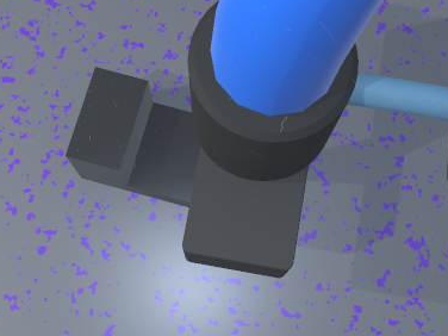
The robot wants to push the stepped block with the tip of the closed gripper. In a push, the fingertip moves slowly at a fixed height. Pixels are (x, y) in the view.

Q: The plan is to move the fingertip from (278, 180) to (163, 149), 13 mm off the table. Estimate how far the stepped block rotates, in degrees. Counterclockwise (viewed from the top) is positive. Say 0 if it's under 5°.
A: 0
